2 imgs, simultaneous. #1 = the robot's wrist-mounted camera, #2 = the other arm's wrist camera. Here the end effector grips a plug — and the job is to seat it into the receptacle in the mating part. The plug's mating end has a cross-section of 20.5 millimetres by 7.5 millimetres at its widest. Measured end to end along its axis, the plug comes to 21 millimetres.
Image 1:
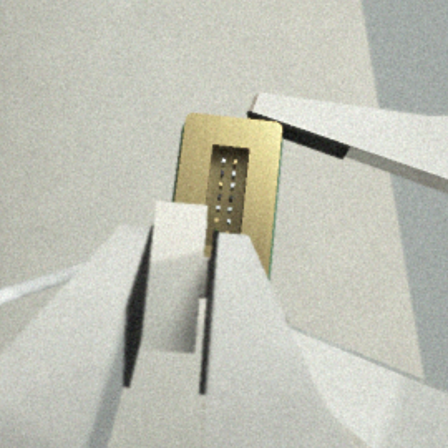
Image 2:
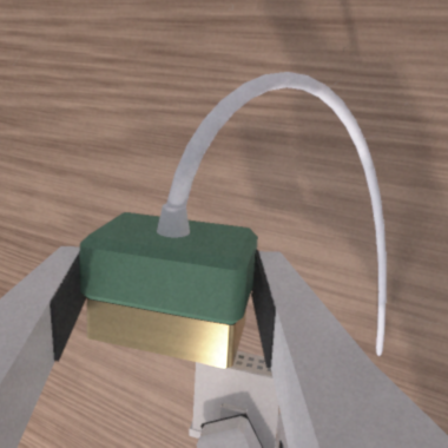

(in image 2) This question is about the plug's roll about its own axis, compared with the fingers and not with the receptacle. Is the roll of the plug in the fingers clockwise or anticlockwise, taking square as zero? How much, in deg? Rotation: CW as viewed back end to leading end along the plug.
0°
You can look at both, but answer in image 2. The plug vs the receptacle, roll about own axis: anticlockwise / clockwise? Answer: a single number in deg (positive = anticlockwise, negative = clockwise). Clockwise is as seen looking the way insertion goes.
2
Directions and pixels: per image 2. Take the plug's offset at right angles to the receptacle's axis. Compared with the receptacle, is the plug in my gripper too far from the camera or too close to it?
It's too far from the camera.
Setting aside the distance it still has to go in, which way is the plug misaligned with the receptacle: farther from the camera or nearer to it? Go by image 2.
Farther
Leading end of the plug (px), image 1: (182, 273)
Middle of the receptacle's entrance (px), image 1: (225, 195)
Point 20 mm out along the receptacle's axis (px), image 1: (227, 182)
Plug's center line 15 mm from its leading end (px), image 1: (177, 274)
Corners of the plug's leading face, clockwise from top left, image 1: (167, 217), (206, 220), (197, 333), (156, 329)
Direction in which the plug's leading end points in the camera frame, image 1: [0.00, 0.24, 0.97]
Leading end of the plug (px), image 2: (240, 359)
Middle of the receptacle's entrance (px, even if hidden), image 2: (169, 328)
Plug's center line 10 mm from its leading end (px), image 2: (237, 396)
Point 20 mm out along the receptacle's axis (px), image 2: (166, 402)
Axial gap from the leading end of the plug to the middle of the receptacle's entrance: 8.8 mm
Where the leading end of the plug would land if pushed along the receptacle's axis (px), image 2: (242, 327)
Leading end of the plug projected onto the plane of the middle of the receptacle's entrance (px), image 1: (184, 273)
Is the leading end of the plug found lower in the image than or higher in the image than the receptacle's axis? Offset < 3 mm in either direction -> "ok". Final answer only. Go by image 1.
Lower
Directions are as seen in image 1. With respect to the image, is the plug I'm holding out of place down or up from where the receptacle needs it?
down
